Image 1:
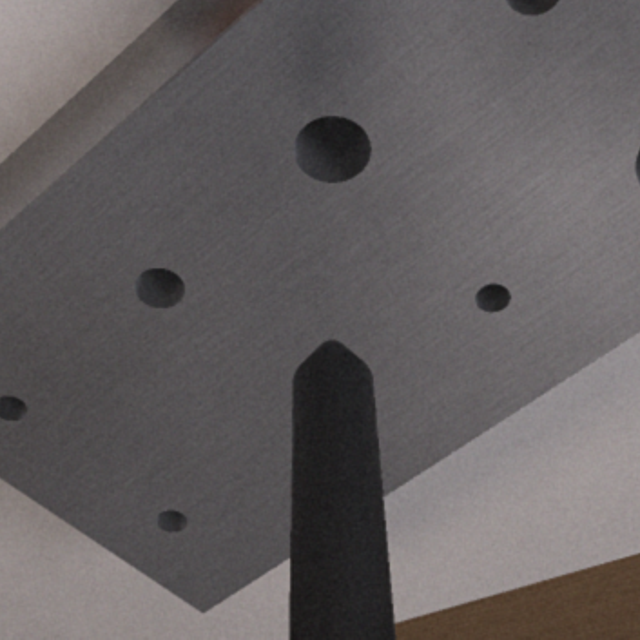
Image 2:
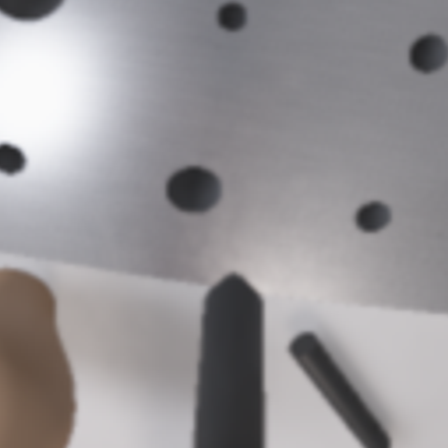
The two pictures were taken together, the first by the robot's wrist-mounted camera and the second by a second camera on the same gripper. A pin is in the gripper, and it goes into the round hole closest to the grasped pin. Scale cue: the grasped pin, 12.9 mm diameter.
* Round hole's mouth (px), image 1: x=332, y=150
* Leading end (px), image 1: x=331, y=351
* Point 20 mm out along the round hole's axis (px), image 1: x=332, y=206
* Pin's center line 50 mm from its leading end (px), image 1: x=341, y=616
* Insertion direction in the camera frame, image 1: [0.00, -0.46, 0.89]
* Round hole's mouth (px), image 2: x=194, y=190
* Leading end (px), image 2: x=234, y=280
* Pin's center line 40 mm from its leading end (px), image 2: x=229, y=421
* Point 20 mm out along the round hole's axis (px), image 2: x=193, y=234
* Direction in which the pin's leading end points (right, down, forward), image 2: [0.04, -0.45, 0.89]
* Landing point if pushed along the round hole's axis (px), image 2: x=229, y=168
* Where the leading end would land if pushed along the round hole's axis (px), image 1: x=332, y=198

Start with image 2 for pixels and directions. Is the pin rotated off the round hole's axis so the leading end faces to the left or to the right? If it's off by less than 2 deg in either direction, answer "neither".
Right

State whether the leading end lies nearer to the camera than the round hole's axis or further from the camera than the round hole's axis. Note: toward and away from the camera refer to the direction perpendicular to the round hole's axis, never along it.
Nearer

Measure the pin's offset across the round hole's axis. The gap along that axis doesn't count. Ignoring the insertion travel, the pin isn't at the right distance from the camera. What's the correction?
Move it farther from the camera.

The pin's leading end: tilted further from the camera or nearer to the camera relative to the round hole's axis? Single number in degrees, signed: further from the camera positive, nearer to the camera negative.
0

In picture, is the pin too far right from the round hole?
Yes

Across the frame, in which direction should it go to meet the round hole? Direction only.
left

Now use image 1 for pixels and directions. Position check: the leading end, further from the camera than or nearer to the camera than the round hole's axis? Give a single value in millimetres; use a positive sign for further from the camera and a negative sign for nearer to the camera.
11.5
